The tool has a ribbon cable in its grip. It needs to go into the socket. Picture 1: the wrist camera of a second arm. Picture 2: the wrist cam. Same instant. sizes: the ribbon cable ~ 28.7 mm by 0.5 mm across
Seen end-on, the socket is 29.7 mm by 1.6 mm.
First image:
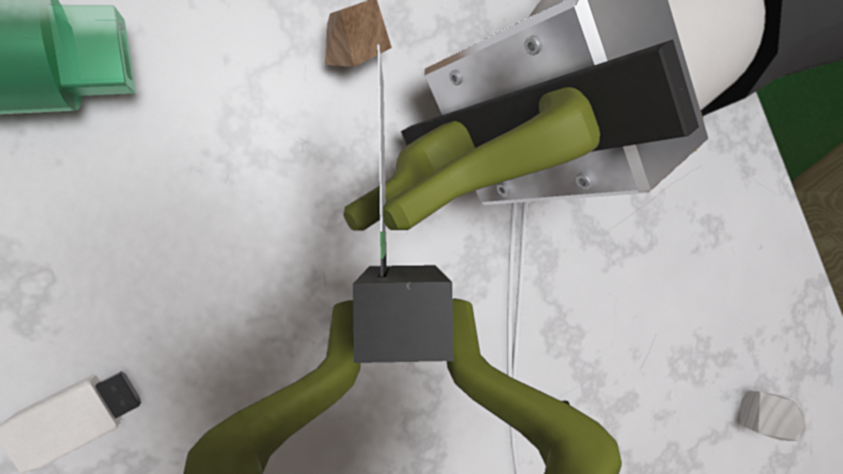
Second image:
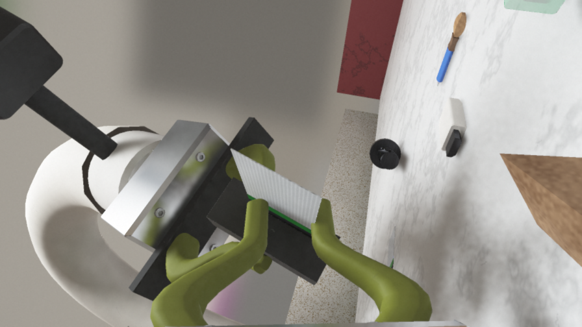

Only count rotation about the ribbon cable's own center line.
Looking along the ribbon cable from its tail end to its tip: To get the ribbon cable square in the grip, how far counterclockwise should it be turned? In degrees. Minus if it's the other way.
31.2
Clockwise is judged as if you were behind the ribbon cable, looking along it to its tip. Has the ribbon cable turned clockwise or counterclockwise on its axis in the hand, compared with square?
Clockwise
